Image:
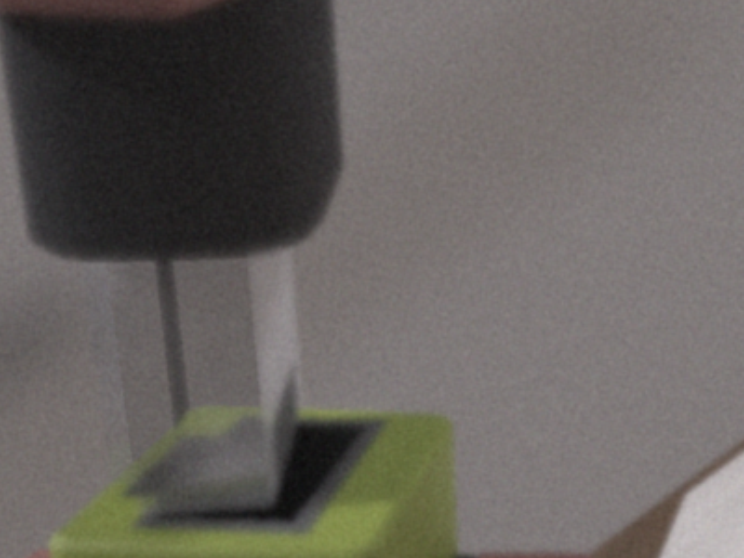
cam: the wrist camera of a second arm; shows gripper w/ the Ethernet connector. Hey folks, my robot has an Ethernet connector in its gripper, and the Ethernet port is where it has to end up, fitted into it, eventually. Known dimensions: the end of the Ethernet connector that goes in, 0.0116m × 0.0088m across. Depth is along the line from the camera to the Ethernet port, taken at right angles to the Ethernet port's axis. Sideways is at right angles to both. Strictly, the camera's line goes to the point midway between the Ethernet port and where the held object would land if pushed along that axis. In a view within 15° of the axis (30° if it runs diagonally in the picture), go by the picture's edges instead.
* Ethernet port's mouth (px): (271, 469)
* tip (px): (227, 457)
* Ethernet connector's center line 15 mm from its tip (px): (201, 205)
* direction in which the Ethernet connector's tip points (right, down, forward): [-0.03, 0.95, 0.33]

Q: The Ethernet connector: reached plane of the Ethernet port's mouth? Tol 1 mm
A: yes
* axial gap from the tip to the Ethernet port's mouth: 1 mm
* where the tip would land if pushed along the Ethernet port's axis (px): (228, 467)
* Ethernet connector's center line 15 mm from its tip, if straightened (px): (203, 198)

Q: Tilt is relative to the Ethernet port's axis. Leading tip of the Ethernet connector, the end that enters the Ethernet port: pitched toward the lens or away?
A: Away

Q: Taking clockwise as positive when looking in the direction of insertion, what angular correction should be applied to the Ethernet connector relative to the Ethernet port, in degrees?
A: 12°

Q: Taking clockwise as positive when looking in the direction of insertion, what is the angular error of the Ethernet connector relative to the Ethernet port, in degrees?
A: -12°

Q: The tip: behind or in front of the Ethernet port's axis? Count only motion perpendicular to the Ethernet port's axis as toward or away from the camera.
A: behind

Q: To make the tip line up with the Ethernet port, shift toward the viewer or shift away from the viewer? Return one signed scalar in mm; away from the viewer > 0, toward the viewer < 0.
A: -1

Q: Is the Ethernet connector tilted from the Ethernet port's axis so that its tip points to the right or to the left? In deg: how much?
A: 0°

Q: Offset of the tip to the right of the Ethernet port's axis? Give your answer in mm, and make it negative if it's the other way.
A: -2

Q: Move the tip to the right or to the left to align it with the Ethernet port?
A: right
